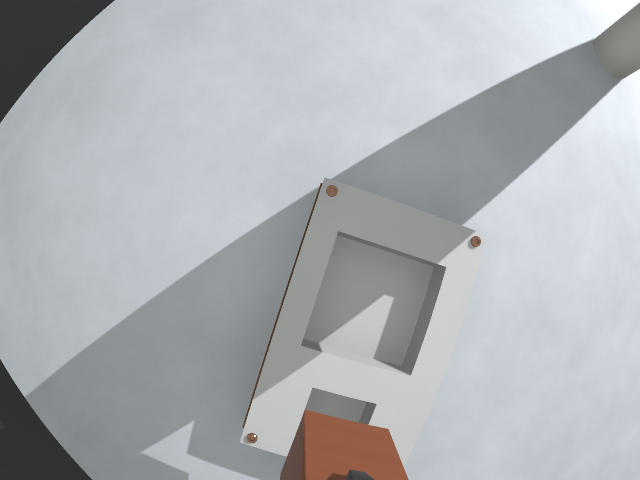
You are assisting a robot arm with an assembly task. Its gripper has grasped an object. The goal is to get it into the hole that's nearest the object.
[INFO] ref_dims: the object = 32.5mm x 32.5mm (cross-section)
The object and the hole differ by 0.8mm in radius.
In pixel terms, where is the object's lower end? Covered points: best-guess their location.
[333, 451]

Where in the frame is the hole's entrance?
[334, 424]

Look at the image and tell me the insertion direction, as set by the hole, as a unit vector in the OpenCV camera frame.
[-0.04, 0.08, 1.00]

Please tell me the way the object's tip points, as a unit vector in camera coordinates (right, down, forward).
[-0.02, 0.00, 1.00]

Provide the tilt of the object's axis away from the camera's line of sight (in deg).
36

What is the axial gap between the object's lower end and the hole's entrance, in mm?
43

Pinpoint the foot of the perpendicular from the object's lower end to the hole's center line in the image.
[342, 470]

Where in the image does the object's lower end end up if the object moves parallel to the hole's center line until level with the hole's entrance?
[327, 408]

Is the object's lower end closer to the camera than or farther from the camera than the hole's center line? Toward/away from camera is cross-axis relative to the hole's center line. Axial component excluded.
closer

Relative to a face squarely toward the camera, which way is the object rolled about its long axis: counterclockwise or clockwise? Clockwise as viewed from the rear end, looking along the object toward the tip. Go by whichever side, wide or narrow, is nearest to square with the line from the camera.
clockwise

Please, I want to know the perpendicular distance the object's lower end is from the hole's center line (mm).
10
